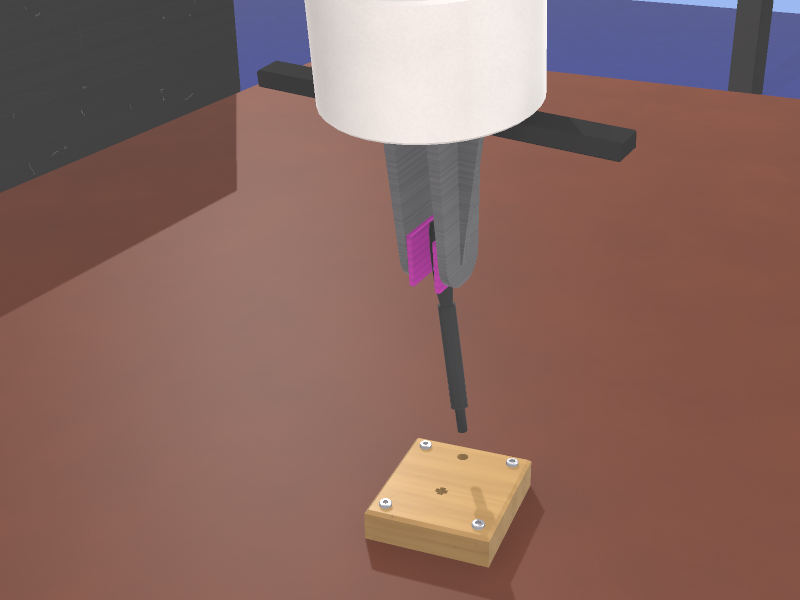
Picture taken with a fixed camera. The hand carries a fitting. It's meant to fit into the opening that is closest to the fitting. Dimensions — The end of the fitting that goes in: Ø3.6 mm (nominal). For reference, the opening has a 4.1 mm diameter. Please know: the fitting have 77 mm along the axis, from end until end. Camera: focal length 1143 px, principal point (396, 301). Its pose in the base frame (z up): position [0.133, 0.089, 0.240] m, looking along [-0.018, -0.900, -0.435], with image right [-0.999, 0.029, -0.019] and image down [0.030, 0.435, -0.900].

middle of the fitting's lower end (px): (462, 430)
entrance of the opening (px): (462, 456)
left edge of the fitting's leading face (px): (457, 431)
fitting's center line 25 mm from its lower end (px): (454, 366)
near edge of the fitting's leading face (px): (462, 433)
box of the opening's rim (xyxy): [456, 453, 468, 460]
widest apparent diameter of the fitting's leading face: 10 px
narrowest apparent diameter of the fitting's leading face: 5 px
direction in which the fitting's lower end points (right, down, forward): [0.13, 0.93, 0.34]
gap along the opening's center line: 12 mm
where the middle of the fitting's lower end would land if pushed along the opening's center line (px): (462, 459)
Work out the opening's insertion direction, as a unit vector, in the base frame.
[0.00, 0.00, -1.00]
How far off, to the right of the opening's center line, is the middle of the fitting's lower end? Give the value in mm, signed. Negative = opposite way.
0
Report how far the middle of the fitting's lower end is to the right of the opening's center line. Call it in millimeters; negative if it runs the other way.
0
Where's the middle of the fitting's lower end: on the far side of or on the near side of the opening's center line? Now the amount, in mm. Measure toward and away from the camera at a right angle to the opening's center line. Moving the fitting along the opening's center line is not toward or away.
2 mm to the near side
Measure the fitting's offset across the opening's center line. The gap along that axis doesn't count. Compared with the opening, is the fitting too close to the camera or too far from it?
Too close
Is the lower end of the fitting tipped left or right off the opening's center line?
right
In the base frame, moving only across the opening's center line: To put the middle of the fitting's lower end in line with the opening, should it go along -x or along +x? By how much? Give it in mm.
0 mm
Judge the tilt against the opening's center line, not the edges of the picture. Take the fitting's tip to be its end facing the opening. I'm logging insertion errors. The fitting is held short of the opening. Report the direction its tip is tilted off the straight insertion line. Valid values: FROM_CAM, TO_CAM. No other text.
TO_CAM
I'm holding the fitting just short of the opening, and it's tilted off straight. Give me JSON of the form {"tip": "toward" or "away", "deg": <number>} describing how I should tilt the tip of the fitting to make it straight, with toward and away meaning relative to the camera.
{"tip": "away", "deg": 5.5}
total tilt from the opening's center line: 8.8°
